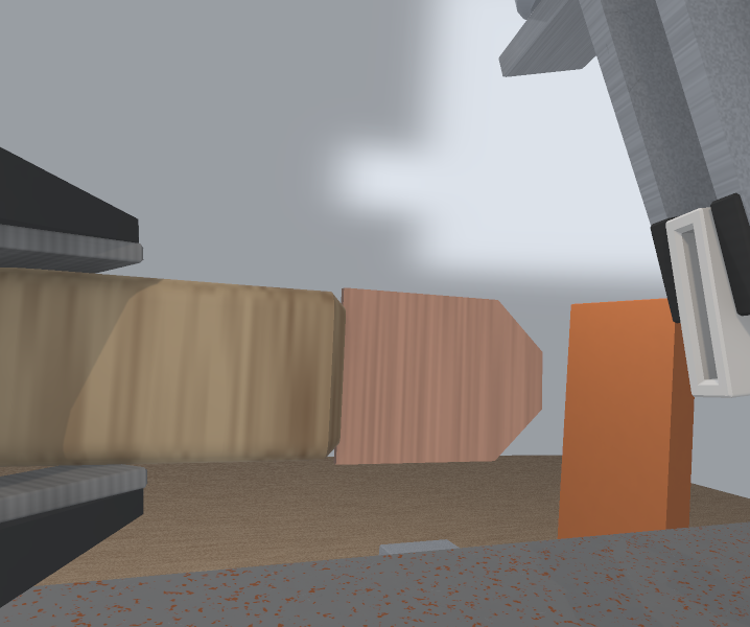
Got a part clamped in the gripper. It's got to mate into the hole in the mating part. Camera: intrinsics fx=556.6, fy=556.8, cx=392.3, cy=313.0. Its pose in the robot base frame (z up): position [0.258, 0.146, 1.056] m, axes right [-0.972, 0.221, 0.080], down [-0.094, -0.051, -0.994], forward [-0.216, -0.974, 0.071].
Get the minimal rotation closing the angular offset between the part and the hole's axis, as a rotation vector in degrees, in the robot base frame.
[-1, 7, -6]
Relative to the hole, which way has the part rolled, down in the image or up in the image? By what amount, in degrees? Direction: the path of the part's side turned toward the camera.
3.2° down
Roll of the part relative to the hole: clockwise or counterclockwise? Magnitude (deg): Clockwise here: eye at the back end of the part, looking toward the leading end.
3.2° clockwise
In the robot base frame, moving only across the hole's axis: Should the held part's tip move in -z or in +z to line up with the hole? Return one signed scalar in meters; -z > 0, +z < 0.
-0.009
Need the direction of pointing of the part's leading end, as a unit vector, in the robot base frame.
[-0.99, -0.10, 0.04]
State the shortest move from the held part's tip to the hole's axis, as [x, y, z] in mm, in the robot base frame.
[1.6, -0.8, 9.4]
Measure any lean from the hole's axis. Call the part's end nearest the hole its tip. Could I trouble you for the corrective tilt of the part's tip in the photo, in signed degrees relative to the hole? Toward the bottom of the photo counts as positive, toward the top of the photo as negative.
-7.1°
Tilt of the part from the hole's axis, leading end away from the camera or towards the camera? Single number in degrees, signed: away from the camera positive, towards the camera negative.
6.3
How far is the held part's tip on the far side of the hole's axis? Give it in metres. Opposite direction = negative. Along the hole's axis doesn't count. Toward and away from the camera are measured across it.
0.000
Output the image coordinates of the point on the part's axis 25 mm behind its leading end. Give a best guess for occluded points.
(384, 376)
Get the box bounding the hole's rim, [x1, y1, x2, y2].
[677, 228, 714, 380]
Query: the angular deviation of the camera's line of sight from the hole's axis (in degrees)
48.5
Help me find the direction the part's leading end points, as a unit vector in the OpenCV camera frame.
[0.95, 0.06, 0.32]
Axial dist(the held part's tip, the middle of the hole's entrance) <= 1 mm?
No
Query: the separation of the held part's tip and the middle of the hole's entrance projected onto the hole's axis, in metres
0.029
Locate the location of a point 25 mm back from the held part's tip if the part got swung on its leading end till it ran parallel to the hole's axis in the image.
(380, 398)
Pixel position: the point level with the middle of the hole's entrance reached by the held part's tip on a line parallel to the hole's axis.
(704, 362)
